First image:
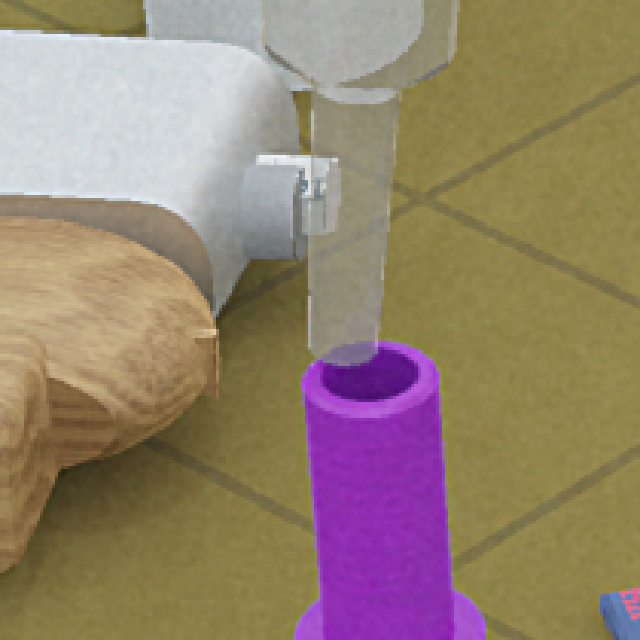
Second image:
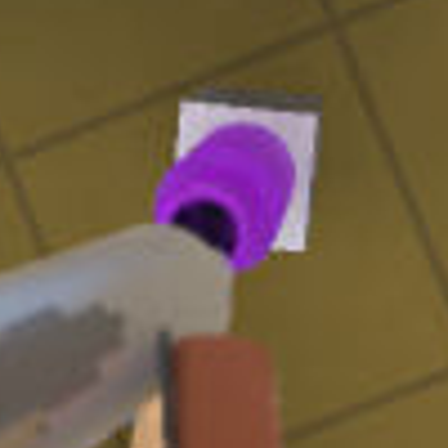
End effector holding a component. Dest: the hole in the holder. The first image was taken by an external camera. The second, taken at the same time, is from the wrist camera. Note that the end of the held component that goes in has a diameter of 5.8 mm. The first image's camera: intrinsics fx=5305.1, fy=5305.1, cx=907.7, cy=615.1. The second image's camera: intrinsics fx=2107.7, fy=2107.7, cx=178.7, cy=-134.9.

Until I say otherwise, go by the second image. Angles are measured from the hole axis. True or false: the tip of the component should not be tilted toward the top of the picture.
False

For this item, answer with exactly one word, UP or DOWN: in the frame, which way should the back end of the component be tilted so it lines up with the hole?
DOWN

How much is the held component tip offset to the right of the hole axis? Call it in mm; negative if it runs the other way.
0.6

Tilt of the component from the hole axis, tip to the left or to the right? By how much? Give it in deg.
6° right

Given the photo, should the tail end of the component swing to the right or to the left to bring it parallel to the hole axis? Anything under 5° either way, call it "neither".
right

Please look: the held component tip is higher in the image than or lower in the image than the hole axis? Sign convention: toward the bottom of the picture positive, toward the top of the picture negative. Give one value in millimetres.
3.5

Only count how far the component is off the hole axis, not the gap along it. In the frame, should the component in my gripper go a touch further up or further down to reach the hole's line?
up
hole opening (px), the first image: [370, 374]
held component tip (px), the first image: [342, 346]
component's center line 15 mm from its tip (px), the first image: [352, 153]
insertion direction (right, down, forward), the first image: [0.00, 0.81, 0.59]
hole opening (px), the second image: [202, 234]
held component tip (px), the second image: [208, 272]
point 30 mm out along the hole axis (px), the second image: [172, 278]
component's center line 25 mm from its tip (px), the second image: [151, 303]
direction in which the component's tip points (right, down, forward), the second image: [0.20, 0.09, 0.98]
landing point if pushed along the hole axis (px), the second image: [208, 272]
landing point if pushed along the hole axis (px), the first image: [342, 351]
